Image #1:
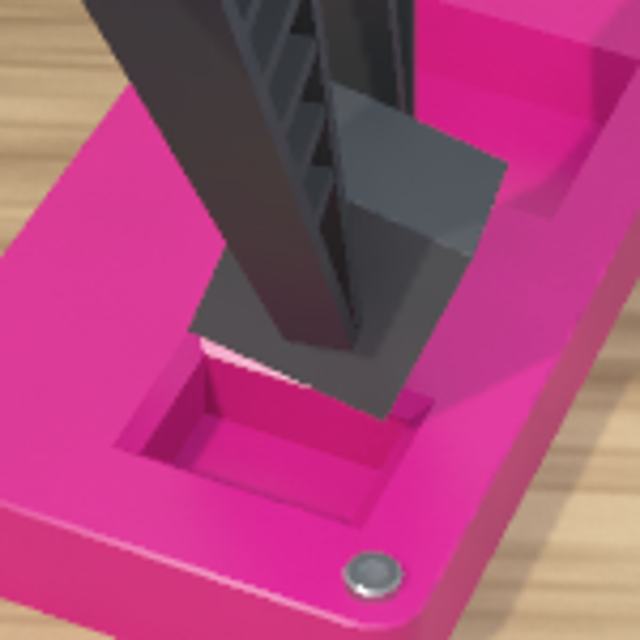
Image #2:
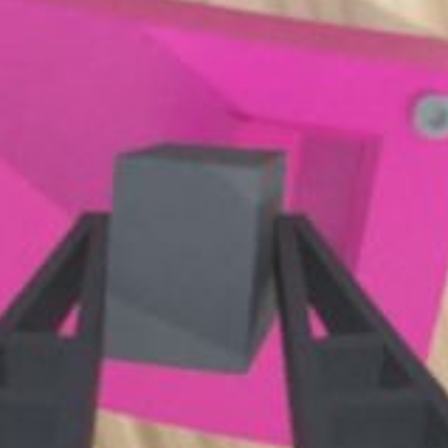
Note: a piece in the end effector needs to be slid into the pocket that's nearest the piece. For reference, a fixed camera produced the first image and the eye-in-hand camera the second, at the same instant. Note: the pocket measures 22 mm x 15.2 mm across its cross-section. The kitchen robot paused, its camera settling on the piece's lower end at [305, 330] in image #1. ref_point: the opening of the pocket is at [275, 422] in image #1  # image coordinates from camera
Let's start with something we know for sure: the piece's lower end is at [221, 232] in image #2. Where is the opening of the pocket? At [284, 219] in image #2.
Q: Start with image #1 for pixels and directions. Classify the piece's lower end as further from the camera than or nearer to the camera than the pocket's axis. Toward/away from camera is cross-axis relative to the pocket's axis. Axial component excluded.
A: Further

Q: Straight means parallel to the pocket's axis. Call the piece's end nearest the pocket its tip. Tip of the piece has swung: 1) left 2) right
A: 1

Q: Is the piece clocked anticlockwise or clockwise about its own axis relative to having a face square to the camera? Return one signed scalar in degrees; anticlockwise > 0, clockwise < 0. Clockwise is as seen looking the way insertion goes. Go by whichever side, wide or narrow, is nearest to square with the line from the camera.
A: 2

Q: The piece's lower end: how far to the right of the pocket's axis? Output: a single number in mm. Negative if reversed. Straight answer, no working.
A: 2.6

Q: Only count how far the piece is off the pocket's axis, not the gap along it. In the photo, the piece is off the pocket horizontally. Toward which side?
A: The right side

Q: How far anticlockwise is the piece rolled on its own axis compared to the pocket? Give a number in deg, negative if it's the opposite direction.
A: 7

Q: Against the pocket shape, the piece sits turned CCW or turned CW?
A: CCW

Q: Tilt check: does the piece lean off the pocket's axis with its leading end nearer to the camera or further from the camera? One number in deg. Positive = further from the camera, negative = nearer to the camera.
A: 4
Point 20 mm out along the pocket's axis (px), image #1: [280, 271]
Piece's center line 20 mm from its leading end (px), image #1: [373, 192]
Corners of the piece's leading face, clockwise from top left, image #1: [229, 239], [420, 328], [383, 423], [186, 332]
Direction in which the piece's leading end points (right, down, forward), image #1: [-0.32, 0.57, 0.76]
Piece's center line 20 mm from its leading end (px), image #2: [187, 260]
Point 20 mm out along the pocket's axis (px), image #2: [263, 297]
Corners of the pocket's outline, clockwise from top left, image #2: [235, 126], [364, 147], [332, 306], [209, 284]
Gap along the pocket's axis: 6.8 mm
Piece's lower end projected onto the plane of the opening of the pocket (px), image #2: [231, 209]
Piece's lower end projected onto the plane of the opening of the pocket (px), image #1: [303, 379]

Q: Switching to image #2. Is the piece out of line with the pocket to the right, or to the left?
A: left
